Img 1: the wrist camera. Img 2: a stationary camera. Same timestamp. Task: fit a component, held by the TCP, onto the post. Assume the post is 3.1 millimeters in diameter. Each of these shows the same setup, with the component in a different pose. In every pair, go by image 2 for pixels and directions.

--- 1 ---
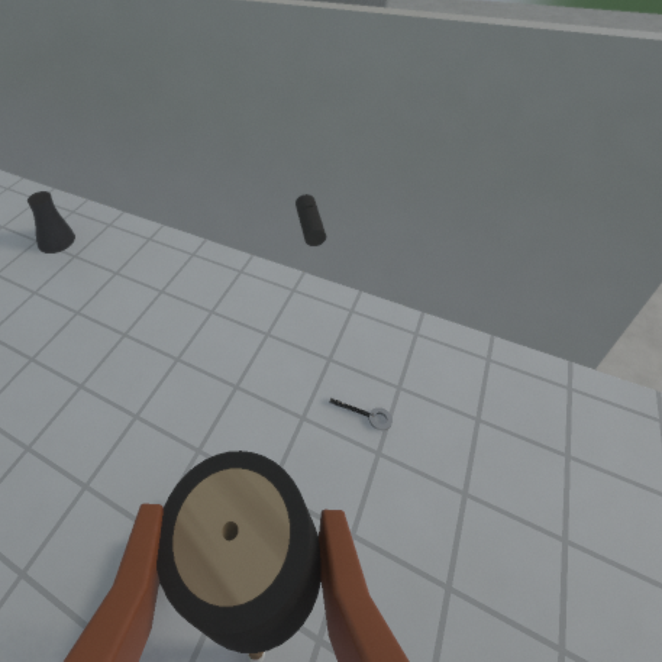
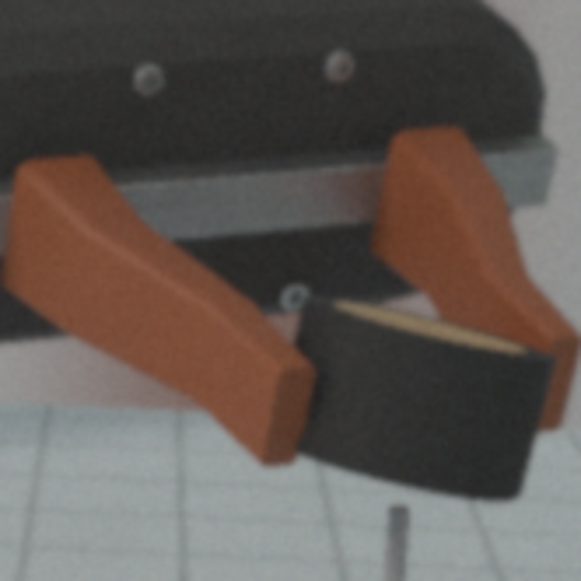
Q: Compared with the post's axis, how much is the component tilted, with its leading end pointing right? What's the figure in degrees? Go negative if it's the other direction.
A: -10

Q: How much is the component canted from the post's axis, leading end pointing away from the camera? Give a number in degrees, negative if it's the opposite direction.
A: -6

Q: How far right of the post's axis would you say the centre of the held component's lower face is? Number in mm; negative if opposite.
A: -1

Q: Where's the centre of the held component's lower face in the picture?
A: (393, 468)

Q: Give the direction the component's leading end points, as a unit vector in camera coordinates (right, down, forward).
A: [-0.23, 0.96, 0.18]

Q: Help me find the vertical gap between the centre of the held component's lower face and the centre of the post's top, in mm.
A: 7 mm

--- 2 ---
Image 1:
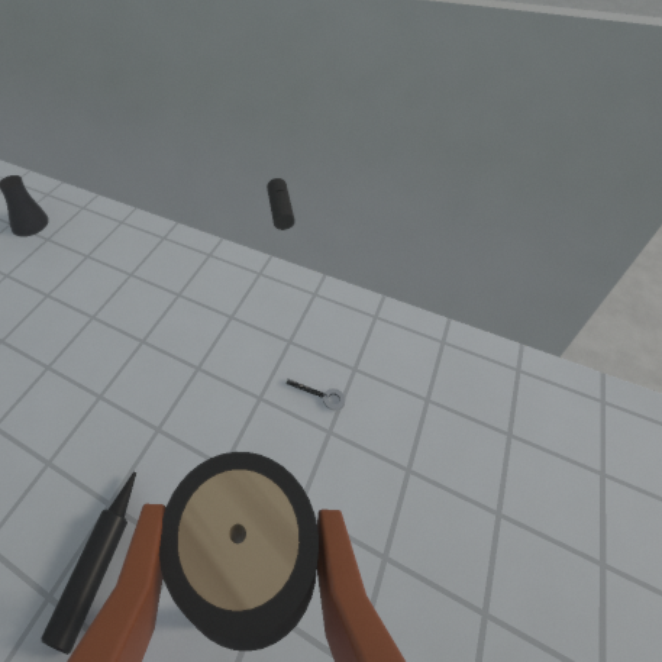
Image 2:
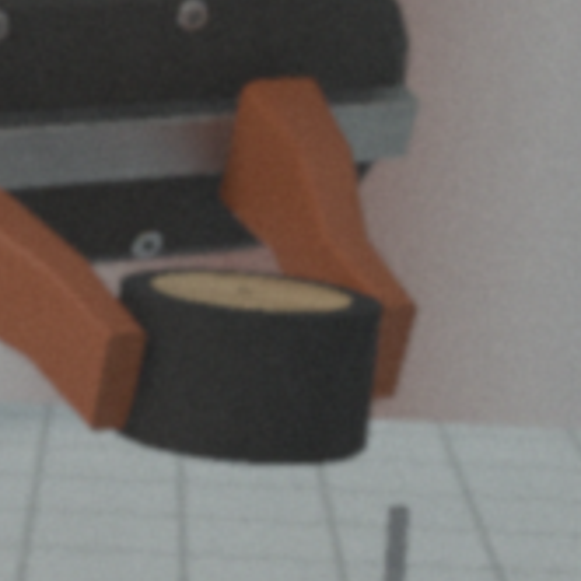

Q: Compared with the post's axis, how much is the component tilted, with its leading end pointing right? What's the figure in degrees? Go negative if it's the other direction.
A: -2

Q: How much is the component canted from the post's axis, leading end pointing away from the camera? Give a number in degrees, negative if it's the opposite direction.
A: -1

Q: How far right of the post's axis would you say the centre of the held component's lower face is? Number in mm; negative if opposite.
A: -24

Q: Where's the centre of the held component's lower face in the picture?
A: (236, 437)

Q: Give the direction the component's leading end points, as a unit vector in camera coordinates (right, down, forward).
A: [-0.09, 0.96, 0.25]

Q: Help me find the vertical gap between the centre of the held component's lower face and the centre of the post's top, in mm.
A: 11 mm

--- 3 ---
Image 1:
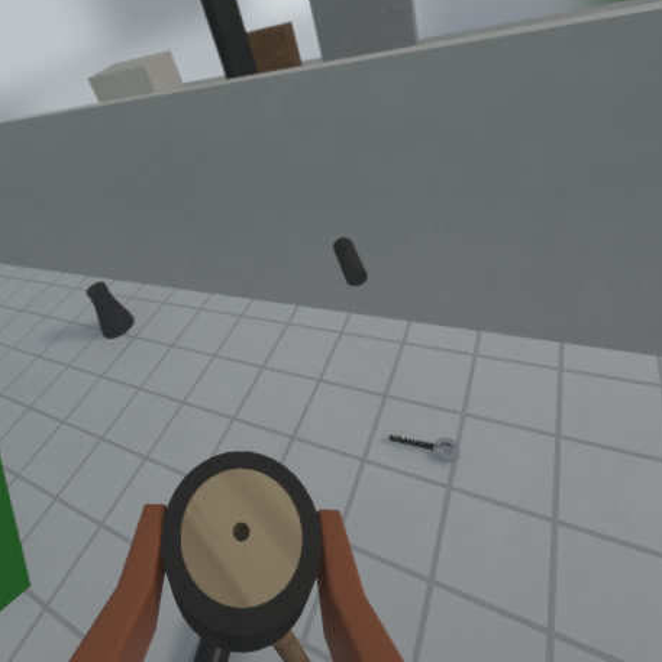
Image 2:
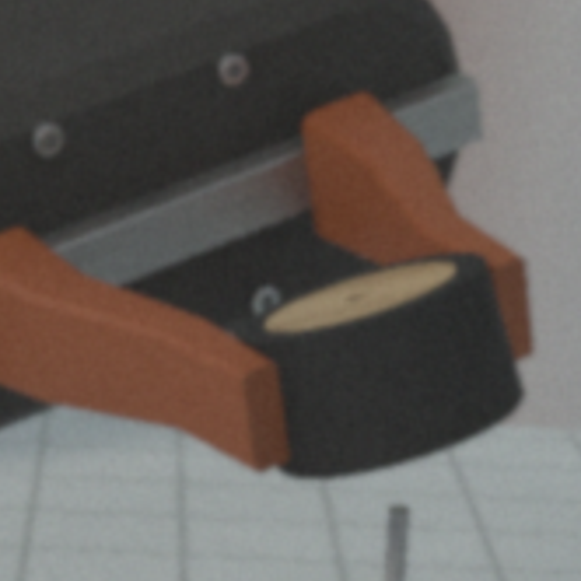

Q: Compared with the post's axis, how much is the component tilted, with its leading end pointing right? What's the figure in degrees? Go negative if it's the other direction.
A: +20

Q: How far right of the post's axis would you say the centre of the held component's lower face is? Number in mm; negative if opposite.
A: -1

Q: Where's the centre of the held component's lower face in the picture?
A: (401, 434)

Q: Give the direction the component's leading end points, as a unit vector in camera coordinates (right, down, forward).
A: [0.31, 0.92, 0.24]

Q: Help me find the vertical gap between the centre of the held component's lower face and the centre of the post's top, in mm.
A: 12 mm
